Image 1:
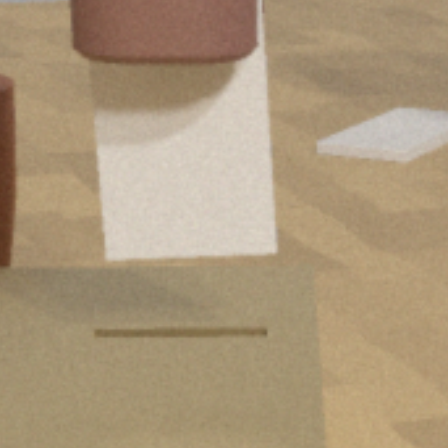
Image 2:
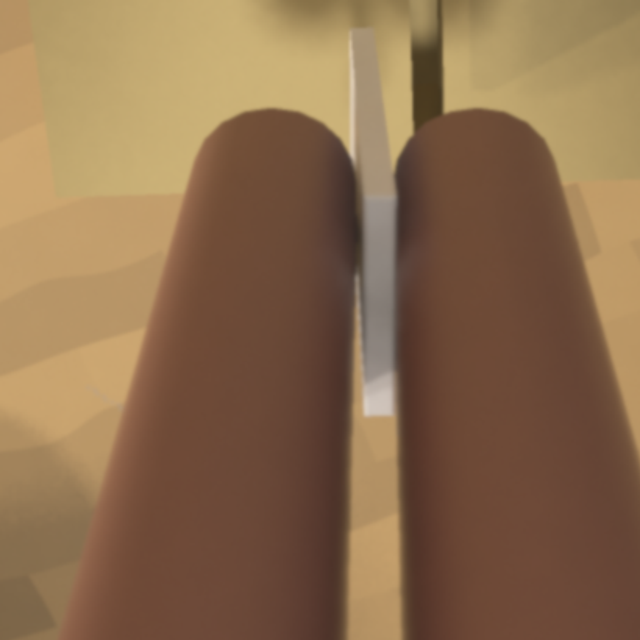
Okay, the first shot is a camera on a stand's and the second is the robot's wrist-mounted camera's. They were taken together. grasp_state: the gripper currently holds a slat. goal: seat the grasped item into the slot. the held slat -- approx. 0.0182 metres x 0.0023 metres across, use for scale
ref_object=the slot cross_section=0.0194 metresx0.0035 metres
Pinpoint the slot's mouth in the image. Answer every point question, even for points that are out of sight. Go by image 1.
(180, 332)
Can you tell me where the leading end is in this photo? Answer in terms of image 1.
(192, 256)
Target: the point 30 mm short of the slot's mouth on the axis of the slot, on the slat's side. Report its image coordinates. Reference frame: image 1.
(169, 61)
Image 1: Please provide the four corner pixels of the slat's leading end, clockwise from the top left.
(108, 257), (277, 250), (276, 255), (106, 261)
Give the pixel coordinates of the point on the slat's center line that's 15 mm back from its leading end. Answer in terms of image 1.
(182, 115)
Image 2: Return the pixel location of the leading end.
(361, 113)
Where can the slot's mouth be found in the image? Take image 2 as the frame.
(427, 56)
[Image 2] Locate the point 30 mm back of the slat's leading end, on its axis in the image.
(374, 250)
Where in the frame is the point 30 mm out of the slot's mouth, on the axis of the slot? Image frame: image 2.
(439, 181)
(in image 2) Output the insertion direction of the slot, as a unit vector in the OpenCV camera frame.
[0.00, -0.40, 0.92]
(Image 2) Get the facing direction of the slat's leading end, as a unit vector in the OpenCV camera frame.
[-0.04, -0.36, 0.93]
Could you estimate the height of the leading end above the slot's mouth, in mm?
10.5 mm
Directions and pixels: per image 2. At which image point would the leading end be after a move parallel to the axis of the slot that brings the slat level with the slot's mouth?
(362, 74)
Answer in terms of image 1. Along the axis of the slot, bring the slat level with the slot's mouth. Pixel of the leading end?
(196, 350)
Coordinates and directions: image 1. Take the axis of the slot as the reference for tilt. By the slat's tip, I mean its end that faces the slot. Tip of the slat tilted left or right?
Right
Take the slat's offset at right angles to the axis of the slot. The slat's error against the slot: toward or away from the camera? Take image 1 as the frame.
Toward
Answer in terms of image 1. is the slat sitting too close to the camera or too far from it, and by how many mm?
too close to the camera, 7.0 mm
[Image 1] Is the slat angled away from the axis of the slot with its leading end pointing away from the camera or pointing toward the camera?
Toward
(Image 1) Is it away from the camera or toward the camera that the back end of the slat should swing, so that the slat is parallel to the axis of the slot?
Toward
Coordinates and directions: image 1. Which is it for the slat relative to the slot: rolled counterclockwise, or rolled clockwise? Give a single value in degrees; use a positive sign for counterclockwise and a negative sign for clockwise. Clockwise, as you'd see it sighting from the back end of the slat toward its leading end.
-2
